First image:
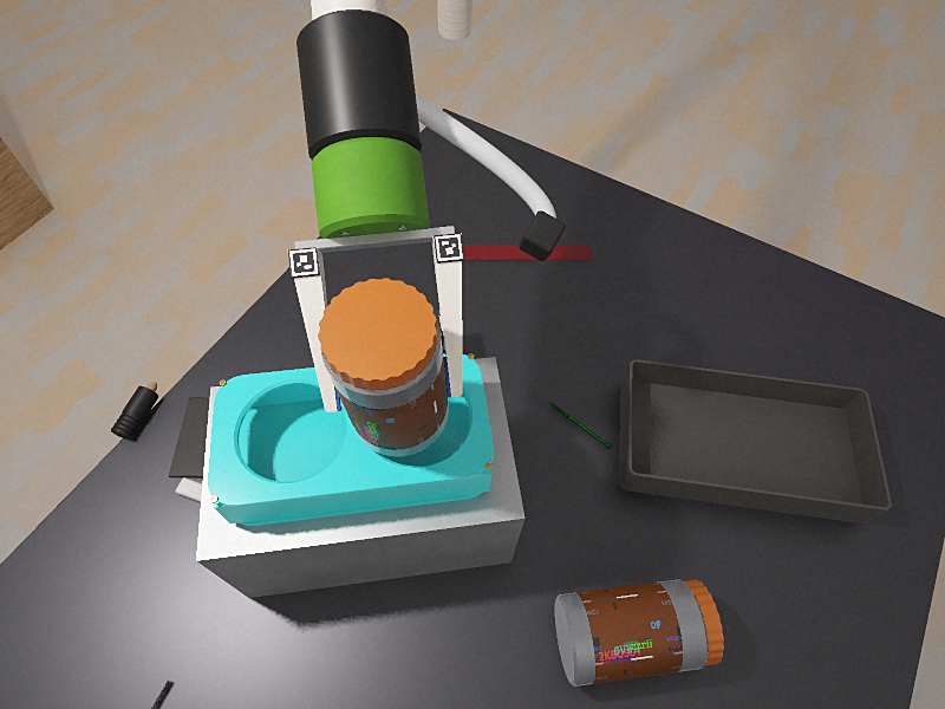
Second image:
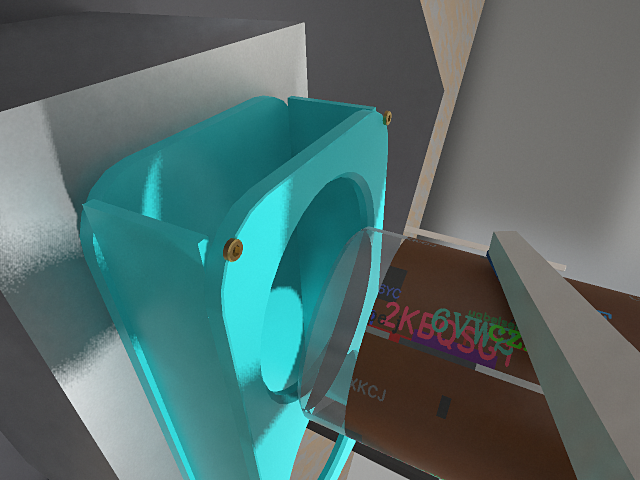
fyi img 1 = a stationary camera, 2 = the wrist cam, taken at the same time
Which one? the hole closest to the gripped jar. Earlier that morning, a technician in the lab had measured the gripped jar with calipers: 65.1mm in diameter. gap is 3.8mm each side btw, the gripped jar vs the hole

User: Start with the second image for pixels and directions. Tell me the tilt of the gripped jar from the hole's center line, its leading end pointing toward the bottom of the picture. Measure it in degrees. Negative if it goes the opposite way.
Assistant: 1

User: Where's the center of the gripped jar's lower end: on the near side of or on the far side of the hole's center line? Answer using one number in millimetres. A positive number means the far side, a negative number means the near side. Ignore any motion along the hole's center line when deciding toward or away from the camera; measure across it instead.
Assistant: 7.0

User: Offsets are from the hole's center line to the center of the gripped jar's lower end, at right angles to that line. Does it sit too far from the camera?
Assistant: Yes.

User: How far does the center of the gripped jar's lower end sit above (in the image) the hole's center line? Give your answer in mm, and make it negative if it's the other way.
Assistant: -8.3

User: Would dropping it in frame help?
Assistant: No

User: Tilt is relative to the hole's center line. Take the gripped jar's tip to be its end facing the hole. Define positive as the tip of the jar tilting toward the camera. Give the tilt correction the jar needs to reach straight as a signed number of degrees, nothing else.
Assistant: -4

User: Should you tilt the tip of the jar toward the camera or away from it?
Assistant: away
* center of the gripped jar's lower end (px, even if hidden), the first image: [400, 411]
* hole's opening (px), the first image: [416, 414]
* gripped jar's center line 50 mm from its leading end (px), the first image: [391, 379]
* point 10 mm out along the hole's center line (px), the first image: [416, 408]
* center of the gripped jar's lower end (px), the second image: [340, 318]
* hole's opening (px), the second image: [329, 288]
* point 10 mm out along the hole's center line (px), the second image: [357, 297]
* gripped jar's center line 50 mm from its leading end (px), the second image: [496, 373]
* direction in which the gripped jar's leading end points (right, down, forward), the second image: [-0.90, -0.26, 0.34]
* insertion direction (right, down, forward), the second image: [-0.88, -0.25, 0.40]
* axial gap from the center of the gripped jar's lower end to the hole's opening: 4.7 mm
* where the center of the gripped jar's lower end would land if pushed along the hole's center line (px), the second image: [327, 314]
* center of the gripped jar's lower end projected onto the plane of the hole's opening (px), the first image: [401, 414]
